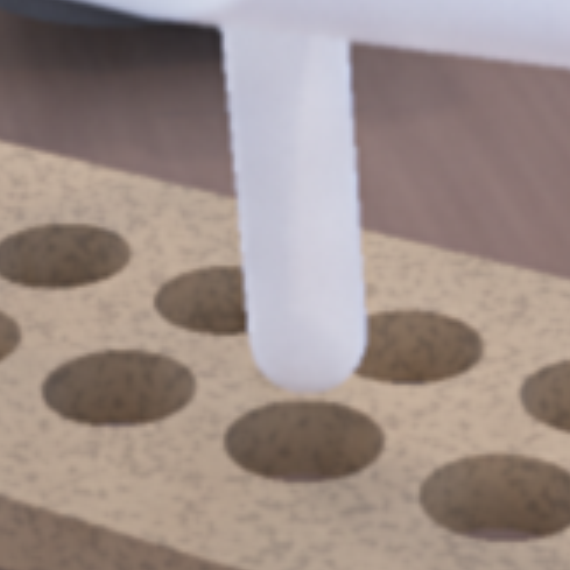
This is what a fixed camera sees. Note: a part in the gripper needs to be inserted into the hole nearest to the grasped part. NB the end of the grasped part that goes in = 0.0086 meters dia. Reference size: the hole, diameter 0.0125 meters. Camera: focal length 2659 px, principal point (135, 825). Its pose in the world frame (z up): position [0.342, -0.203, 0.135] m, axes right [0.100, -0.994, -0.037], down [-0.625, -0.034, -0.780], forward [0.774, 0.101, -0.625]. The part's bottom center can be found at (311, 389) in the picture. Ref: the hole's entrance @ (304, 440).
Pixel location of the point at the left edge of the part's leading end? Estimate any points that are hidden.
(285, 391)

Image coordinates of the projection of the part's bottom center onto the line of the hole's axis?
(304, 373)

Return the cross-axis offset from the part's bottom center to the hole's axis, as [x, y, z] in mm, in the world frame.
[2.4, 0.7, 0.0]

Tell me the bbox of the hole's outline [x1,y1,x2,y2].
[223, 399, 385, 482]

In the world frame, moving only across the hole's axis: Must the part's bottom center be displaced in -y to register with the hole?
No

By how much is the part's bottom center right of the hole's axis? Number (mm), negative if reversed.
+0.6

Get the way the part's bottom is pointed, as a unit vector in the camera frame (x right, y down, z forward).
[0.10, 0.86, 0.49]

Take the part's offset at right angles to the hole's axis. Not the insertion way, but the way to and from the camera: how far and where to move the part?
2.4 mm farther from the camera

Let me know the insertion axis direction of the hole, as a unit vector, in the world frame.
[0.00, 0.00, -1.00]

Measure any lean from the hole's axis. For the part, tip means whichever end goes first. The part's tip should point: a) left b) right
a

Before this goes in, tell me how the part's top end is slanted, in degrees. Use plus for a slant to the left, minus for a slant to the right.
+4°

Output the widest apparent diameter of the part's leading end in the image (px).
52 px

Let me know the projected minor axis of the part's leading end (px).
18 px

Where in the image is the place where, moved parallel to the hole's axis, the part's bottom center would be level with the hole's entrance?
(311, 456)

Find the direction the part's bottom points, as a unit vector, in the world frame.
[-0.15, -0.08, -0.99]

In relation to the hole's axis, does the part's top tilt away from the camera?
Yes

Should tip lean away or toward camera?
away

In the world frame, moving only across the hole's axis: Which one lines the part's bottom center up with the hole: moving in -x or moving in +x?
+x
